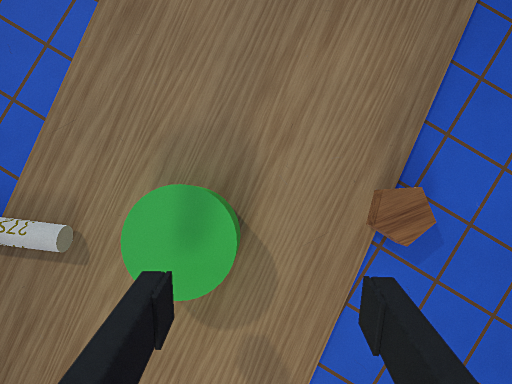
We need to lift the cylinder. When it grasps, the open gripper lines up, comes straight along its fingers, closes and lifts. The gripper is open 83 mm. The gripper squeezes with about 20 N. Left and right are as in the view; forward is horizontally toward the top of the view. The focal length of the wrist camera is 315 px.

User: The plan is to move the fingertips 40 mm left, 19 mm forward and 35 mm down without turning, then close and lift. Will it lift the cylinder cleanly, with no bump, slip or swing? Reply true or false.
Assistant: true

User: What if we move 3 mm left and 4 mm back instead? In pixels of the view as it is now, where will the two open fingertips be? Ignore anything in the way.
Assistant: [167, 304] and [353, 309]
